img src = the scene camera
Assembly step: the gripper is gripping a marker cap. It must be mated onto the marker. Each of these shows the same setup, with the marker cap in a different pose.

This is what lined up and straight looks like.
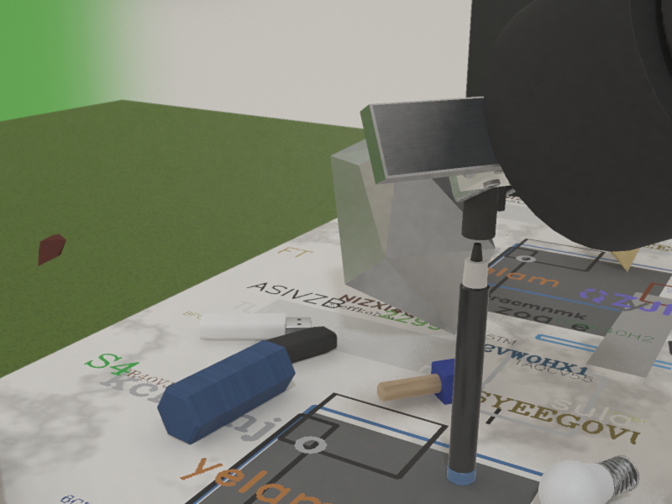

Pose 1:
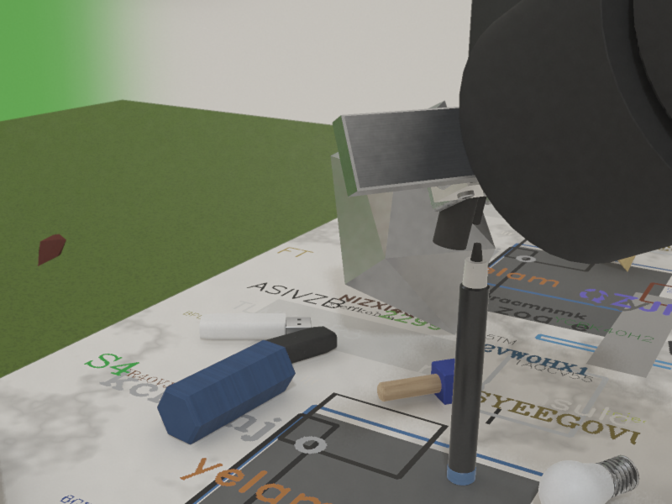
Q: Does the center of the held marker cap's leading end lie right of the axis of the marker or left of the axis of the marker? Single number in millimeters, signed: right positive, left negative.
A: -9

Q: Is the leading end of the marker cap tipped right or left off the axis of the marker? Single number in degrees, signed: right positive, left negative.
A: -9.6
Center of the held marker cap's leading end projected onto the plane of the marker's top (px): (448, 249)

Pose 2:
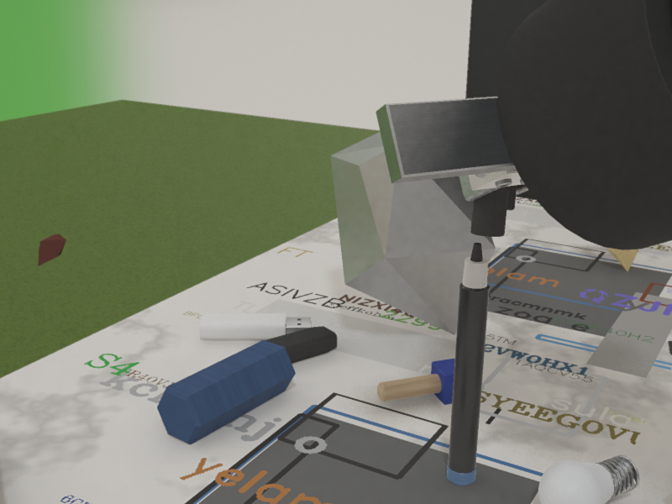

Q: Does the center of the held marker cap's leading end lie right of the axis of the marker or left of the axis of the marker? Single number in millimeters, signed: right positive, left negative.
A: 3

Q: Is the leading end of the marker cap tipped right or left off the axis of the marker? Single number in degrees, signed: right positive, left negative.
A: -1.0
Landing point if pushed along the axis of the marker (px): (486, 243)

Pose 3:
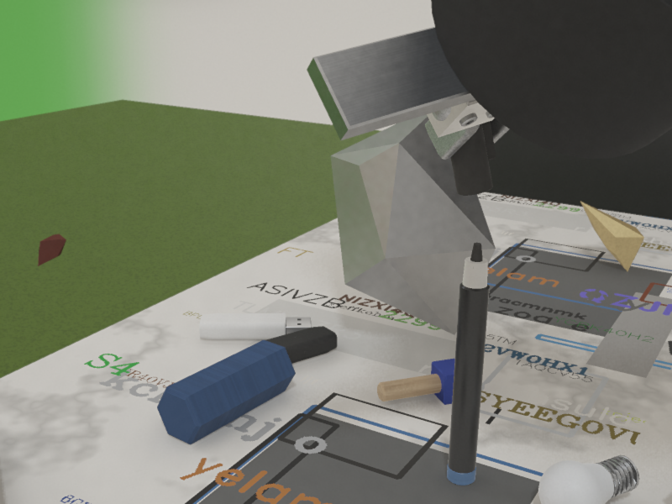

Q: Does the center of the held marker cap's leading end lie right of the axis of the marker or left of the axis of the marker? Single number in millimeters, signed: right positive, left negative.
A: -2

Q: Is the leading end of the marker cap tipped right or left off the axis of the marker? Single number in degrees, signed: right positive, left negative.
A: 13.5
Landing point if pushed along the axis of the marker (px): (470, 255)

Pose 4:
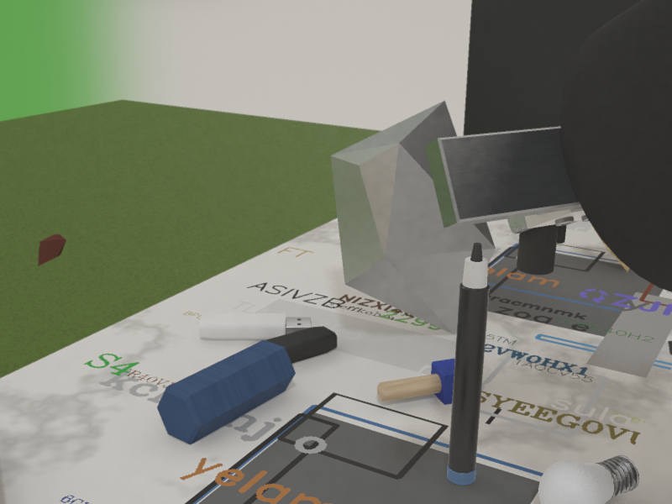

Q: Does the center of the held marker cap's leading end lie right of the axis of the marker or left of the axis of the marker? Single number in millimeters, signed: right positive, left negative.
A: 18

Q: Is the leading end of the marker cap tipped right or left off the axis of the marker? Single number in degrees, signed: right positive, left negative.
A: -0.3
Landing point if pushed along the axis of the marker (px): (534, 269)

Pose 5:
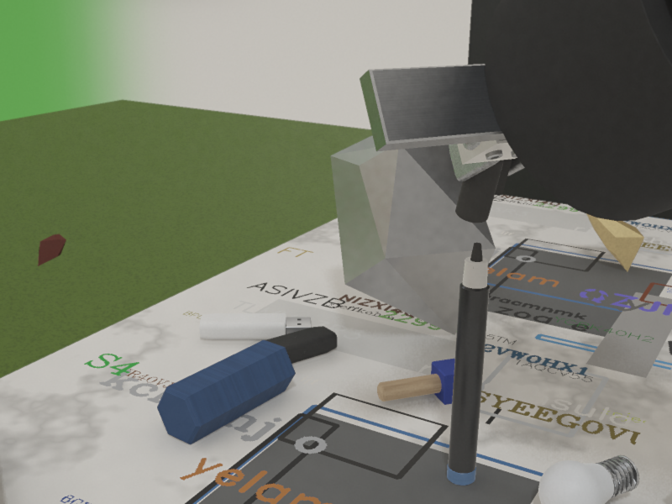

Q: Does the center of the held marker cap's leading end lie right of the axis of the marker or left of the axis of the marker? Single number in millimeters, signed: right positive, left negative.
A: -3

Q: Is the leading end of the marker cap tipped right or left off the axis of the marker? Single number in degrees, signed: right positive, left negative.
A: -9.5
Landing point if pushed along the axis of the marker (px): (469, 240)

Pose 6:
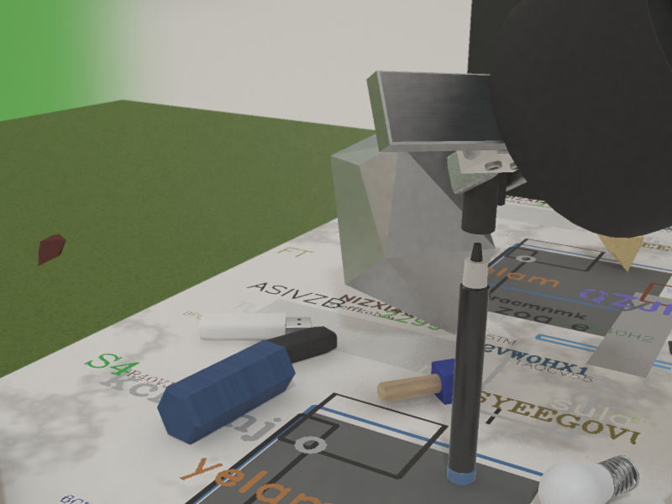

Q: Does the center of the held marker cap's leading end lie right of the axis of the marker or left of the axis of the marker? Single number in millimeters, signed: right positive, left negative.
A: 0

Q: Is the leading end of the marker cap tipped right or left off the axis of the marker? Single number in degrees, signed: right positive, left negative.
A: -0.1
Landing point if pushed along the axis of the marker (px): (477, 243)
